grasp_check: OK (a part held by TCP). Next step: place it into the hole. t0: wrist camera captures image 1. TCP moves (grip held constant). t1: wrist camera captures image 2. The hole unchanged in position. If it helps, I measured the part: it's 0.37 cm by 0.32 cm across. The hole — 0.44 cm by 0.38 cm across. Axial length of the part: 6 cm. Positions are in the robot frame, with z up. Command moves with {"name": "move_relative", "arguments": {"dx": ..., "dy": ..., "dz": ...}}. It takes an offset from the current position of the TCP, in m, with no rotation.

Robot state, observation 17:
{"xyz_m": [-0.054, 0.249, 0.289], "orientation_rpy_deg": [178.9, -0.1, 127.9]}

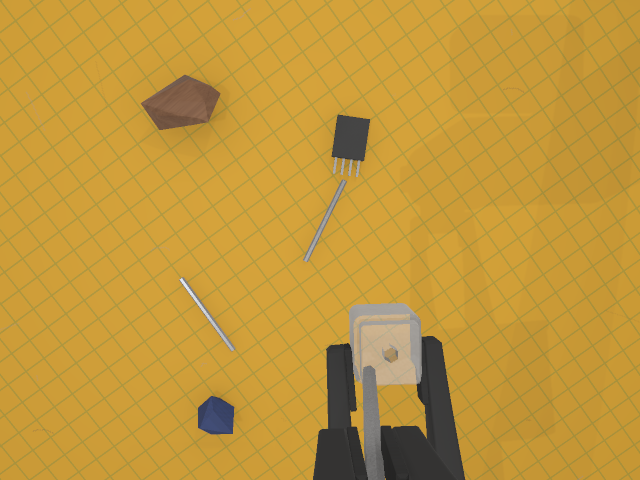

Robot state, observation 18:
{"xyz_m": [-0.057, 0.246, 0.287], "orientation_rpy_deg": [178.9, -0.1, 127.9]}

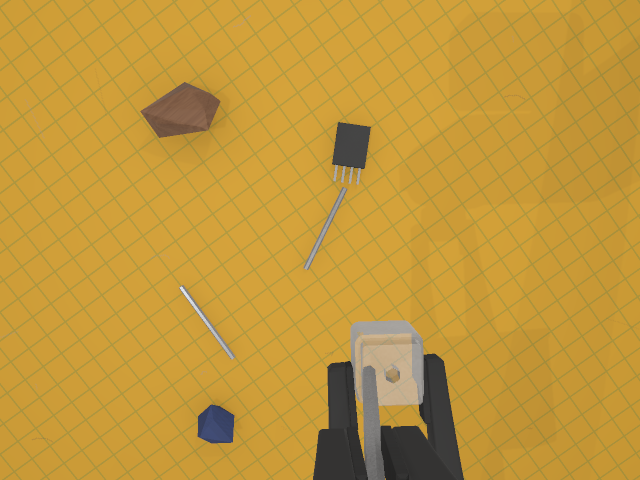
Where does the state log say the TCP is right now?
[-0.057, 0.246, 0.287]
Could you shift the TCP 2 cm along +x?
{"name": "move_relative", "arguments": {"dx": 0.020, "dy": 0.000, "dz": 0.000}}
